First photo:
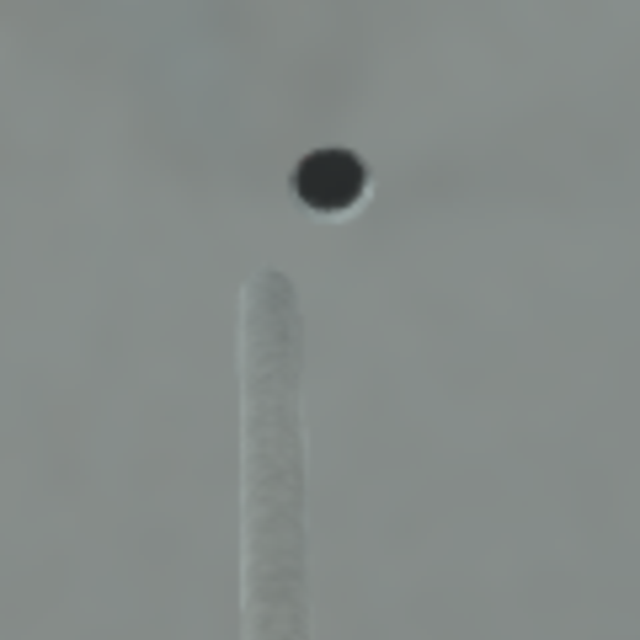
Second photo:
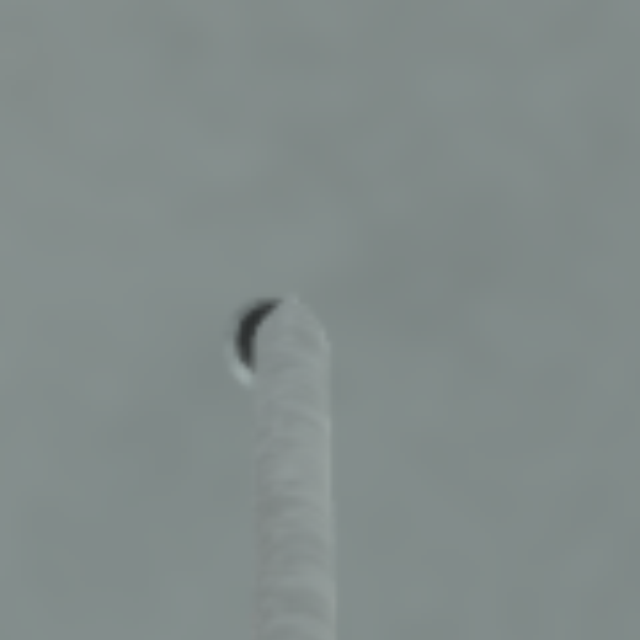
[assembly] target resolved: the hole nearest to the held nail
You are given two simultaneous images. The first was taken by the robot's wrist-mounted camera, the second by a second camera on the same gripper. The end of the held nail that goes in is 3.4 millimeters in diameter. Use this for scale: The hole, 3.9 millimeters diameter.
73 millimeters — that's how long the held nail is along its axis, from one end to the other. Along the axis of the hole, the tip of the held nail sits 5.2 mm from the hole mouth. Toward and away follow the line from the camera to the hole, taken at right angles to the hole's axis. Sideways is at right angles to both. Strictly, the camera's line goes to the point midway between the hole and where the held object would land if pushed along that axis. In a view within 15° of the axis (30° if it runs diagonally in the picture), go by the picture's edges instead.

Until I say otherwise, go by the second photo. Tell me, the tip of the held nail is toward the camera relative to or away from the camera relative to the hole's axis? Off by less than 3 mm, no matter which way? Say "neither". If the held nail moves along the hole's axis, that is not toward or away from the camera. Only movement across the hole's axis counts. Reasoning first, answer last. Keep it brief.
The second photo: tip at [289, 299], hole at [273, 346]
The first photo: tip at [267, 267], hole at [331, 186]
Let g be the gap along the axis, d the offset away from the second photo's camera, and s the offset to the right in the second photo
s ≈ -0.4 mm
In the second photo it looks -2.3 mm out along the axis: 0.34 g + 0.94 d = -2.3
In the first photo it looks 3.8 mm out along the axis: 0.51 g - 0.2 d - 0.83 s = 3.8
Solving: g = 5.1 mm, d = -4.3 mm
Answer: toward

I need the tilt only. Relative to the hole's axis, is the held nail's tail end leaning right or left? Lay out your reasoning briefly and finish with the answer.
Tip at [289, 299]
30 mm back along its center line: [293, 590]
If it were straight, that would be at [172, 518]
The difference has a component of 141.4 px right
At about 24.5 px/mm, that's 141.4 / 24.5 = 5.8 mm
Its tail end leans asin(5.8 / 30) = 11° that way, so its tip points left
Answer: right
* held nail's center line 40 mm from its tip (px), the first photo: [276, 577]
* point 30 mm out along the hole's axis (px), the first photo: [375, 493]
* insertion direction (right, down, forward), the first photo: [-0.06, -0.69, 0.72]
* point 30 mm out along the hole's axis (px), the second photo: [157, 563]
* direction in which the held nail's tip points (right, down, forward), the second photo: [0.08, -0.51, 0.86]
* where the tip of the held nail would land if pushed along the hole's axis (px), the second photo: [306, 267]
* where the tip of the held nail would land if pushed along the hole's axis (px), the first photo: [261, 218]

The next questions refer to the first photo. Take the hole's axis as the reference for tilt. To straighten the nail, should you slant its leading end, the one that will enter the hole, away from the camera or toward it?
toward
